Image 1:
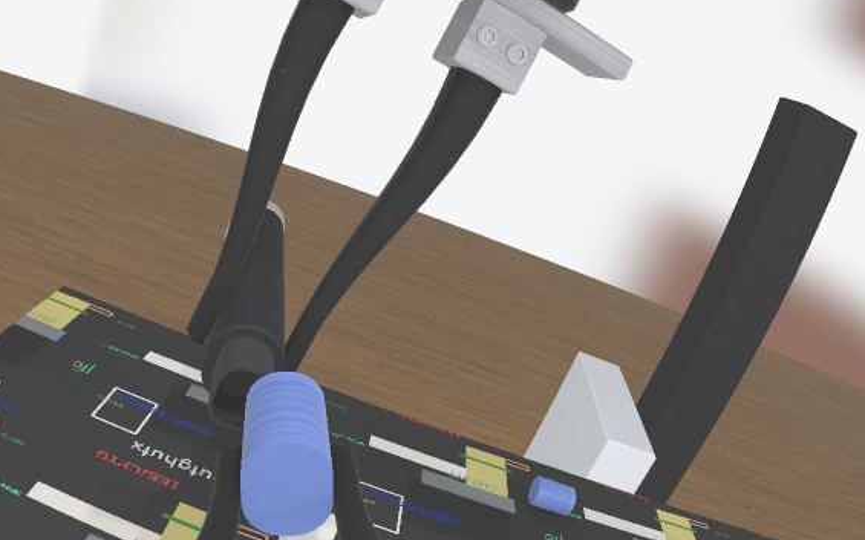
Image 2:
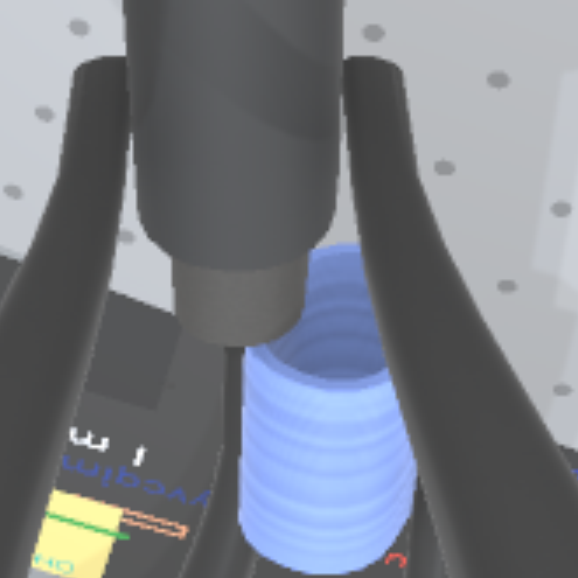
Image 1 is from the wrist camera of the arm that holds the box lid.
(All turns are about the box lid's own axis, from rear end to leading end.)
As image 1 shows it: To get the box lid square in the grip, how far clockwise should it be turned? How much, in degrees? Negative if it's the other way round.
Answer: 0
